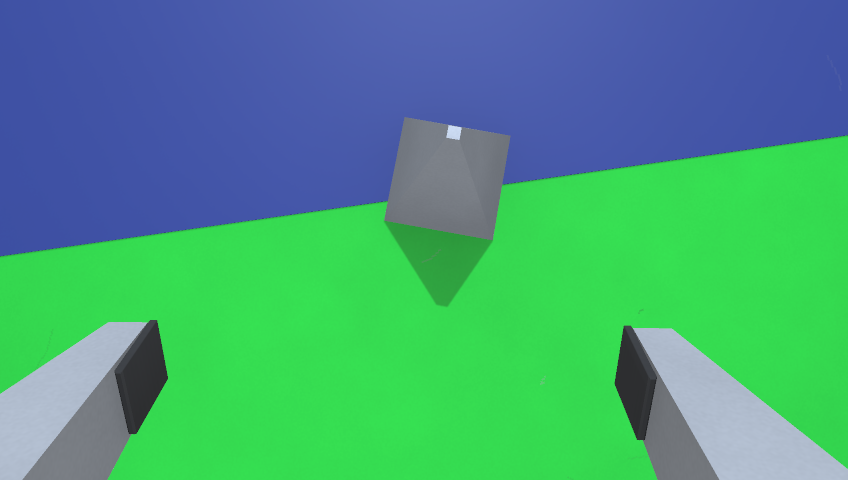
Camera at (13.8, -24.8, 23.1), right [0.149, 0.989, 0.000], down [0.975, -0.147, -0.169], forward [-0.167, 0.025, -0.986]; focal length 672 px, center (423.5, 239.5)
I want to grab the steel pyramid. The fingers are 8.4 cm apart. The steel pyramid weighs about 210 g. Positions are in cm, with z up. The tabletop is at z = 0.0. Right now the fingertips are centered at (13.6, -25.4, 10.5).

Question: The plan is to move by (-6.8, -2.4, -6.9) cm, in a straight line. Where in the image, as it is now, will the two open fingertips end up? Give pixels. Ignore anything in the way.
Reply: (152, 136) and (430, 139)

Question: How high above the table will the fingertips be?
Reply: 3.6 cm

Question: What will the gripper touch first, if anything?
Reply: The steel pyramid

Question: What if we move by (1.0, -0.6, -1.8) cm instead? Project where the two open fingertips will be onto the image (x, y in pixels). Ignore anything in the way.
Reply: (172, 403) and (574, 407)

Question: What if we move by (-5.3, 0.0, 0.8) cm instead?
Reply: (122, 63) and (574, 68)

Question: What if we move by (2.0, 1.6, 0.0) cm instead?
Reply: (259, 449) and (726, 454)

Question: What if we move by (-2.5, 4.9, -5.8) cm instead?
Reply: (410, 233) and (713, 236)

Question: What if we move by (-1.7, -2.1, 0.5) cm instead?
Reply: (32, 271) and (495, 277)

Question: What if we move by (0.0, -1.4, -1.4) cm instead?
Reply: (118, 360) and (529, 365)

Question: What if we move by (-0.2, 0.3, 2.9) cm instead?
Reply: (104, 328) and (690, 335)
